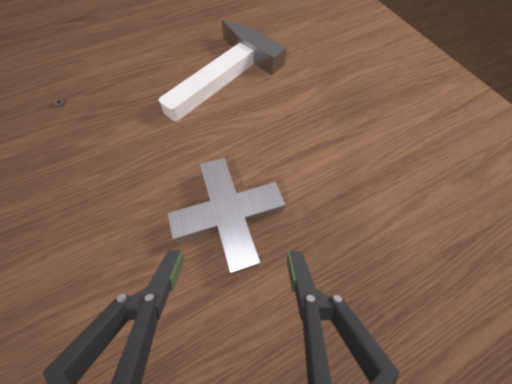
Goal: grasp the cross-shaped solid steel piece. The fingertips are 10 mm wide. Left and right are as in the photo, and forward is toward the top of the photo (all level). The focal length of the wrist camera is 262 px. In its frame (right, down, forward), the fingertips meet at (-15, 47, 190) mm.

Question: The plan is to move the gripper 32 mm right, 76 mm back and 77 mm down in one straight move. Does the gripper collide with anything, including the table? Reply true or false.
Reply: true

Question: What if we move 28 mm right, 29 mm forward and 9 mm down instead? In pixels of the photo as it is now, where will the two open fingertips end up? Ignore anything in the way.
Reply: (225, 223) and (317, 224)

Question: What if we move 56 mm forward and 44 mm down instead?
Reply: (200, 208) and (278, 209)
